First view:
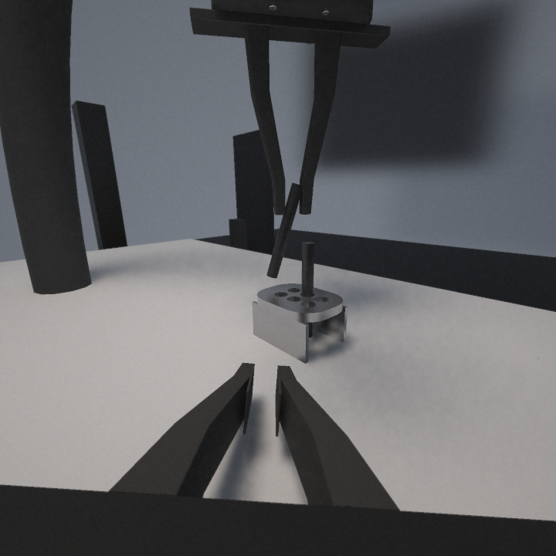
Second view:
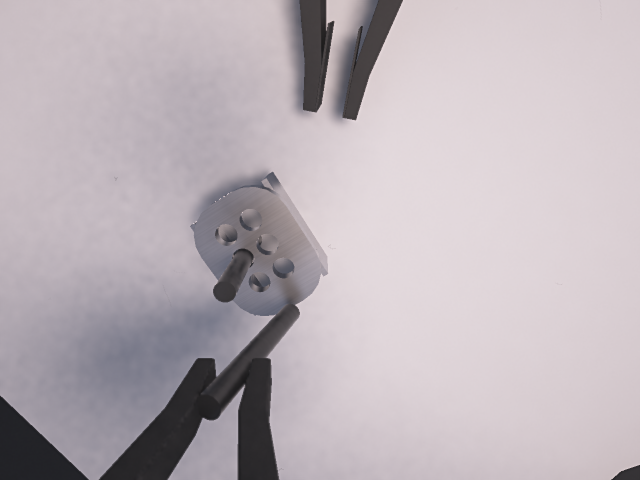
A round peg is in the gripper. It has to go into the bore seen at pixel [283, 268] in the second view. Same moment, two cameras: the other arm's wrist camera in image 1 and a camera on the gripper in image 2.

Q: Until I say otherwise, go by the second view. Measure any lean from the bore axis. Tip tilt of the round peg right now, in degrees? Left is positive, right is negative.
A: -16°

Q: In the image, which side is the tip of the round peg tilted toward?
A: Right

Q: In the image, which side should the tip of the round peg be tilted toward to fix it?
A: Left

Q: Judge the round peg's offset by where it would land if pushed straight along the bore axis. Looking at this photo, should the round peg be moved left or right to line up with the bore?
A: It should be moved left.

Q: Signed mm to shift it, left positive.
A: 8.0 mm

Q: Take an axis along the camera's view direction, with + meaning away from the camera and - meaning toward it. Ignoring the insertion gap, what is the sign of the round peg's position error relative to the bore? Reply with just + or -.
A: +

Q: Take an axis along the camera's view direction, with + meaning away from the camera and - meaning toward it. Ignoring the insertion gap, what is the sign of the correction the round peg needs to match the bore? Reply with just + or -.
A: -
